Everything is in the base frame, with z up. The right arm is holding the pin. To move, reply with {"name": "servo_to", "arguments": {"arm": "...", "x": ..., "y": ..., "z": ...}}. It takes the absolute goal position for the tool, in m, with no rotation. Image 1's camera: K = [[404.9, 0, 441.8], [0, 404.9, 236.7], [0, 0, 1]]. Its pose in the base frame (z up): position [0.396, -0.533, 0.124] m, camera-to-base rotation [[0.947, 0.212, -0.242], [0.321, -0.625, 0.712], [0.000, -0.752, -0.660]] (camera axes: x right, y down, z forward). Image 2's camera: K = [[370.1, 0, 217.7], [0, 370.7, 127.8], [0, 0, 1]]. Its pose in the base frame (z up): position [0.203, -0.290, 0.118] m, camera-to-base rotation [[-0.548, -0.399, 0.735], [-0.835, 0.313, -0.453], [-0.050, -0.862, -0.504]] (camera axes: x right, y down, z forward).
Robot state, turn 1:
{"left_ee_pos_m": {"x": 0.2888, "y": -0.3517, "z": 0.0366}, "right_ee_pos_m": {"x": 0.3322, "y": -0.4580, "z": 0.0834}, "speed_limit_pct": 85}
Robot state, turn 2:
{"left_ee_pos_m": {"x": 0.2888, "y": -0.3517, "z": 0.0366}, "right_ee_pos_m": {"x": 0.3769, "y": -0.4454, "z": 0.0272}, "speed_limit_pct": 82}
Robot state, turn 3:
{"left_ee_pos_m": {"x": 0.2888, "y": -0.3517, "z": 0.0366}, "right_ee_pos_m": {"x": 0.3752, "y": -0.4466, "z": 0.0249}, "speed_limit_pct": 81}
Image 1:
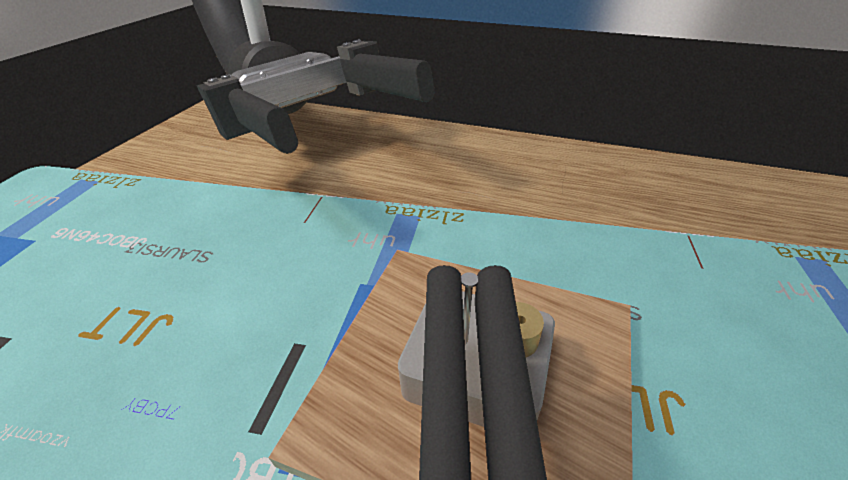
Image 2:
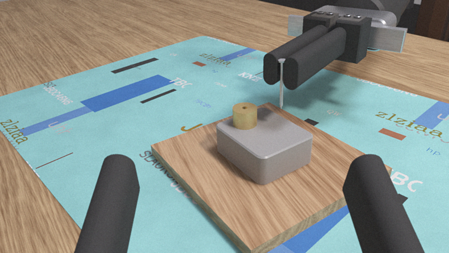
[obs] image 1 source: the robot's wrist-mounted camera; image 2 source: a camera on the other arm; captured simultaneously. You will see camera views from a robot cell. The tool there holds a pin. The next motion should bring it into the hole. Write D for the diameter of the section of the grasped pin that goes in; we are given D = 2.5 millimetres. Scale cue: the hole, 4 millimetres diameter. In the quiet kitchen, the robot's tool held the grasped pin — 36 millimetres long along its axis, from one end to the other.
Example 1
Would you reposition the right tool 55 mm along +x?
{"name": "servo_to", "arguments": {"arm": "right", "x": 0.4302, "y": -0.4466, "z": 0.0249}}
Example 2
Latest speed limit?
81%
